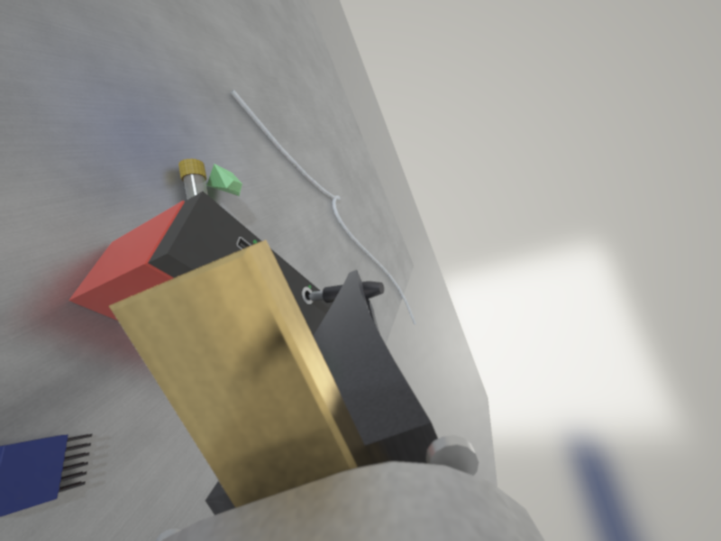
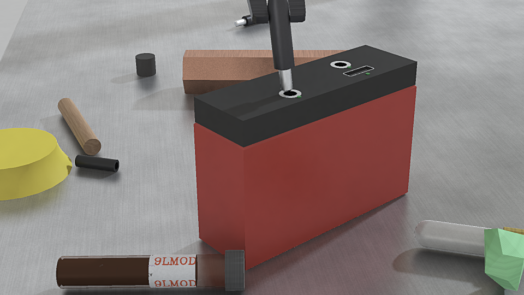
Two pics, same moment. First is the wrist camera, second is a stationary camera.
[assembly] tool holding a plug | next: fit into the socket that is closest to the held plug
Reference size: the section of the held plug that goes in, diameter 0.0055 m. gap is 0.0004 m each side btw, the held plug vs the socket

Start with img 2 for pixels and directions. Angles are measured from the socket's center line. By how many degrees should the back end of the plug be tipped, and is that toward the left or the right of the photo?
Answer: 6°, toward the right.
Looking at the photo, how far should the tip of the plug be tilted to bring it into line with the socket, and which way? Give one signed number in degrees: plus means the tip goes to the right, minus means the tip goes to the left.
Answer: -6°
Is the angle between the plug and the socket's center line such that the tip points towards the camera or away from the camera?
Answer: towards
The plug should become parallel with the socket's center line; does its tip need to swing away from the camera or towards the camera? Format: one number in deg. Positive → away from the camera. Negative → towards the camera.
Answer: +5
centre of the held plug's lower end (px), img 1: [311, 296]
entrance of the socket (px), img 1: [307, 295]
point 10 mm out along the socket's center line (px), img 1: [321, 291]
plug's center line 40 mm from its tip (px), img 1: [372, 289]
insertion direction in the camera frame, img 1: [-0.87, 0.27, 0.42]
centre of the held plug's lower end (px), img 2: [286, 90]
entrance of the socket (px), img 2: [290, 93]
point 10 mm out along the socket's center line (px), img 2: [290, 72]
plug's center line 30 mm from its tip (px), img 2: [279, 25]
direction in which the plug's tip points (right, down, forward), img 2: [0.11, 0.93, 0.36]
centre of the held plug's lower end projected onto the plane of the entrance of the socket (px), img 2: [286, 94]
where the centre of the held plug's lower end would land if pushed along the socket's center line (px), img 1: [309, 297]
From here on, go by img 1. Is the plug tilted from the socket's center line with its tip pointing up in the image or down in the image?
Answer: up
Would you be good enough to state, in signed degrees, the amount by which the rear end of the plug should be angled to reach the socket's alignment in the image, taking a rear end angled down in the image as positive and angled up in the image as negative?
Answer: -7°
